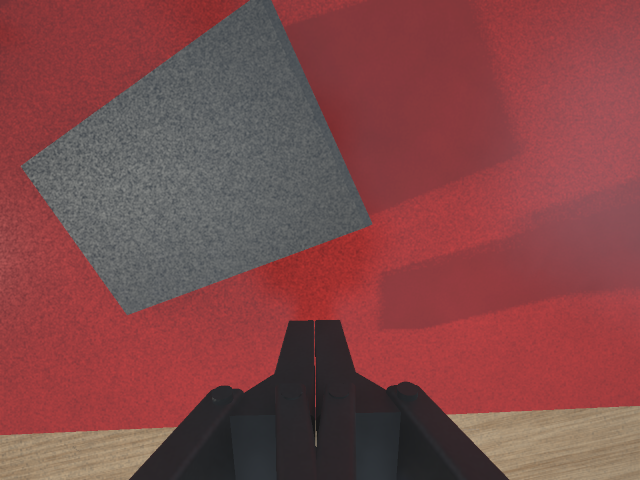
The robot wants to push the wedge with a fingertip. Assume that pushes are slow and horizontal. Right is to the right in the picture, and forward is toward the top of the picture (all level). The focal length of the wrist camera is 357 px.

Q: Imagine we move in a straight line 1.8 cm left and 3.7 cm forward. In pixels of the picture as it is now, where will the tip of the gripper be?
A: (253, 243)

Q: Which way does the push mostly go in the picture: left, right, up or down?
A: up

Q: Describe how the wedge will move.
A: It slides along with almost no turn.

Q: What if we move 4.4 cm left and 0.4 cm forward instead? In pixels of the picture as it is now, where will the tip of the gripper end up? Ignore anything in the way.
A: (178, 341)
